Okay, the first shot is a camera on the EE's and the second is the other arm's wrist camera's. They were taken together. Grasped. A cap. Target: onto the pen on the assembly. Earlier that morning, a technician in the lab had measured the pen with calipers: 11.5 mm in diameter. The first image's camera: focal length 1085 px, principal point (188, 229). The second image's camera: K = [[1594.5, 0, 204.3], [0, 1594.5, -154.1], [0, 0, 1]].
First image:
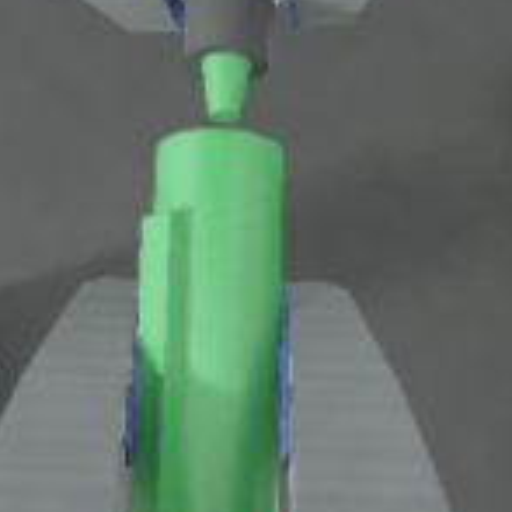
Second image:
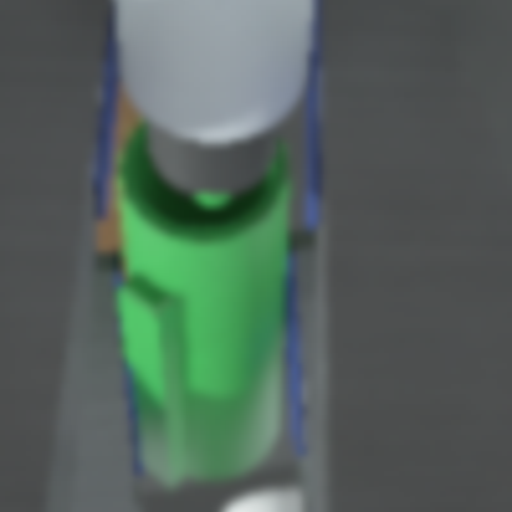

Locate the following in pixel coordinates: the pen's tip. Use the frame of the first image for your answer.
(224, 115)
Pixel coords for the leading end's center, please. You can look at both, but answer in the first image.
(219, 149)
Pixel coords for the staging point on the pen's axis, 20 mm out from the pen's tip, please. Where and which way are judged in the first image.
(216, 276)
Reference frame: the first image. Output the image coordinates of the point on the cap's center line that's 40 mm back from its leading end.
(211, 483)
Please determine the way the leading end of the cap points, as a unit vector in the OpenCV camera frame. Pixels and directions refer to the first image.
[0.03, -0.96, 0.27]
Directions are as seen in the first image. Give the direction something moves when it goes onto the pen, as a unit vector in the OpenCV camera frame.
[0.05, -0.95, 0.29]
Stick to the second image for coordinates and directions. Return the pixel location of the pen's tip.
(213, 187)
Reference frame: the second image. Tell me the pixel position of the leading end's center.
(203, 166)
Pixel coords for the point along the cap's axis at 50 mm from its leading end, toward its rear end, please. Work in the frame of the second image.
(212, 409)
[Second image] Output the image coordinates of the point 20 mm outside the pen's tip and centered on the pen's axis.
(213, 304)
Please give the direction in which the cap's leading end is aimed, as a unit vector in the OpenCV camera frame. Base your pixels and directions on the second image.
[-0.02, -0.69, -0.73]
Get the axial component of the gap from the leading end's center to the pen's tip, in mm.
2.8 mm
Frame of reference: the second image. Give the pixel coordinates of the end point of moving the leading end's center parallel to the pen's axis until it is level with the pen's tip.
(203, 148)
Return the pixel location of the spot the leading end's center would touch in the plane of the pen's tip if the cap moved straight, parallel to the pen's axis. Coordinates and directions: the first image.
(220, 128)
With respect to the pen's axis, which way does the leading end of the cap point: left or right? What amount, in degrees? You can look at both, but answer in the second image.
left, 1°
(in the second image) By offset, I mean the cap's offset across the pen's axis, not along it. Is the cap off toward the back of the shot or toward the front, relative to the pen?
Toward the back
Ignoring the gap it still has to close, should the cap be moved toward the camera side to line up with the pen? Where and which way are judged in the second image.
Yes
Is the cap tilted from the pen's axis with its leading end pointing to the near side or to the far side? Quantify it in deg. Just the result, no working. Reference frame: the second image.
near side, 1°
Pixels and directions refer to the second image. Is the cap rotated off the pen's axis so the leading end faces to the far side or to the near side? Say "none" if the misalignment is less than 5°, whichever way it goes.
none
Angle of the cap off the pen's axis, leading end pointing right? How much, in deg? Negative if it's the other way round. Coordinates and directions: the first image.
-1
